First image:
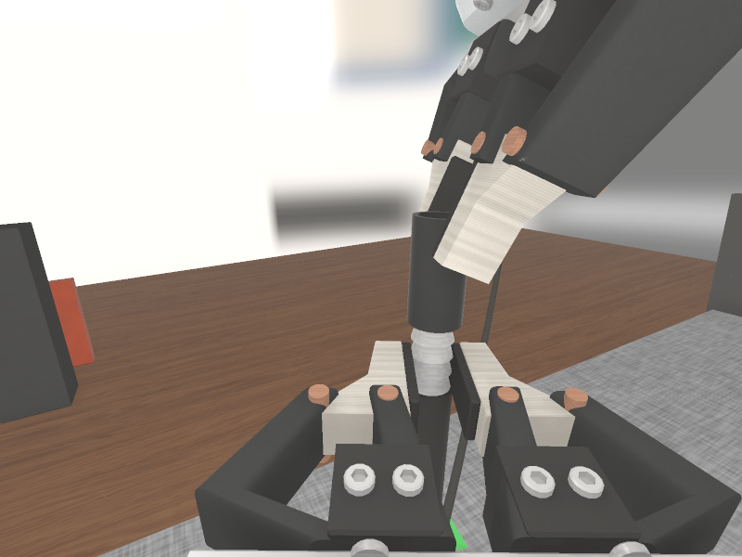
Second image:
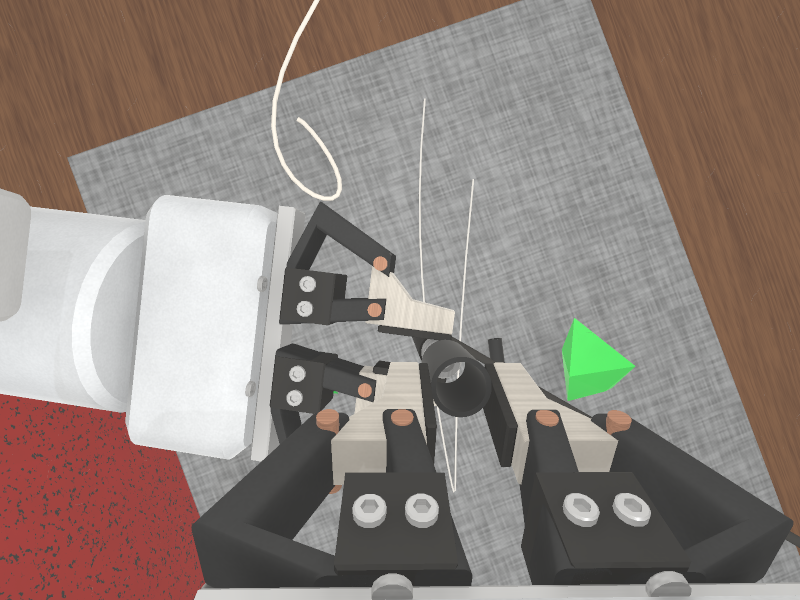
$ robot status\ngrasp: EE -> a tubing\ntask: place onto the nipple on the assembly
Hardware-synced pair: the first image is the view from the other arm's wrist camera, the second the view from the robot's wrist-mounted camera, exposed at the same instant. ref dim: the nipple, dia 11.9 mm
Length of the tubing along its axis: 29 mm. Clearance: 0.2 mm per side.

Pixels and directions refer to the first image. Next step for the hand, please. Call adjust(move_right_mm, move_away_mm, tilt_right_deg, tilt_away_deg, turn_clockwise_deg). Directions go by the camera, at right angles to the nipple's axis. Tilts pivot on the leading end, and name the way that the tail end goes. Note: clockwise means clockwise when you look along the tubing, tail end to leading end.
adjust(-0.1, -0.1, 0, 0, 0)
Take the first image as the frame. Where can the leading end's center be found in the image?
(434, 322)
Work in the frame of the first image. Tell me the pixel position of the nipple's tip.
(433, 322)
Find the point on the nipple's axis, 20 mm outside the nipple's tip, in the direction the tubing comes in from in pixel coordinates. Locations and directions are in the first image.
(438, 250)
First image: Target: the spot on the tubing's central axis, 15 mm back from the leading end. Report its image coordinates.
(438, 268)
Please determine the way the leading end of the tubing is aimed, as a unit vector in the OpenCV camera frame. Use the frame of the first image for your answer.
[-0.02, 0.96, 0.29]
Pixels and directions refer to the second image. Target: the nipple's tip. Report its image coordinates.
(445, 362)
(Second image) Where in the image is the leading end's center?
(445, 363)
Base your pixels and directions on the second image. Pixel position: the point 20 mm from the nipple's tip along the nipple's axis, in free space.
(455, 377)
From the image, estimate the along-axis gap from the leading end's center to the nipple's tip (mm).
0
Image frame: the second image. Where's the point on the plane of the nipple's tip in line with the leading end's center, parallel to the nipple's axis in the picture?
(445, 363)
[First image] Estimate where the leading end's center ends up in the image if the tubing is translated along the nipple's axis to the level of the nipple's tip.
(434, 322)
